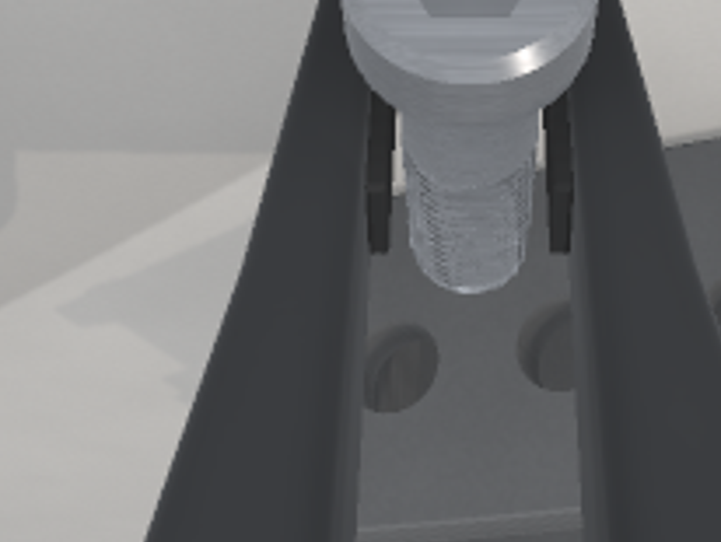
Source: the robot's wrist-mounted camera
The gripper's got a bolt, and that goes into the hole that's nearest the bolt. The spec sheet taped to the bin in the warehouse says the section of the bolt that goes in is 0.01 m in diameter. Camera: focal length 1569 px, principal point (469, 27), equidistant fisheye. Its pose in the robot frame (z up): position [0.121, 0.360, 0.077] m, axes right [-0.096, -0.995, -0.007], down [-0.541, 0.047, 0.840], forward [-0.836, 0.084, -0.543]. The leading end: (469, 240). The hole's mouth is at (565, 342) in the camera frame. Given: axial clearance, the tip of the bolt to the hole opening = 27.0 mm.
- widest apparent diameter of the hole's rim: 105 px
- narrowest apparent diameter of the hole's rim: 92 px
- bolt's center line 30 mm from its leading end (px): (469, 74)
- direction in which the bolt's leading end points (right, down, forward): [0.00, 0.49, 0.87]
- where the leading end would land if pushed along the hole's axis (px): (571, 348)
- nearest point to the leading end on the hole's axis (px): (463, 233)
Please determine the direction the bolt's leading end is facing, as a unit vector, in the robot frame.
[-0.99, 0.10, -0.06]
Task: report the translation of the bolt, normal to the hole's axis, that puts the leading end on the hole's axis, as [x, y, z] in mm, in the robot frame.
[-0.2, 0.6, -0.8]
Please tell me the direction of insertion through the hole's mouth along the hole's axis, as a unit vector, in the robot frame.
[-0.96, -0.28, 0.00]
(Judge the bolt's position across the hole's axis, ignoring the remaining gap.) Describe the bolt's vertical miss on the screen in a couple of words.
Too far down
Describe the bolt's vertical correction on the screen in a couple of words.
Move it up
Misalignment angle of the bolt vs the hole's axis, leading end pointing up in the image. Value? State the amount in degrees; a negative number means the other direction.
4
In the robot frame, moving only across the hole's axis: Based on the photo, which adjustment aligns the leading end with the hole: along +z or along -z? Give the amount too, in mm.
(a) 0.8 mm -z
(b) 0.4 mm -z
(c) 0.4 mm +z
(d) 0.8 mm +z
a
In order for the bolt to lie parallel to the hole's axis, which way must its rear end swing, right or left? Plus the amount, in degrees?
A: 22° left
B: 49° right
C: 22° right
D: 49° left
A
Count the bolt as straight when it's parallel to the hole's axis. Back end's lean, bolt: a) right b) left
a
